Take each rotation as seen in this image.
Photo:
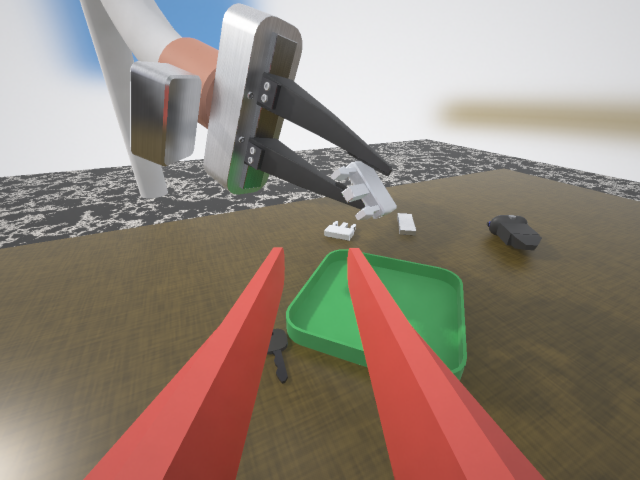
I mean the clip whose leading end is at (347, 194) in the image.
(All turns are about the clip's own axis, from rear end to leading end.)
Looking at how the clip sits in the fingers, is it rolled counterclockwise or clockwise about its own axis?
Clockwise
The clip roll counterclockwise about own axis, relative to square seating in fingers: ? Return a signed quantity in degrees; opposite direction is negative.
-28
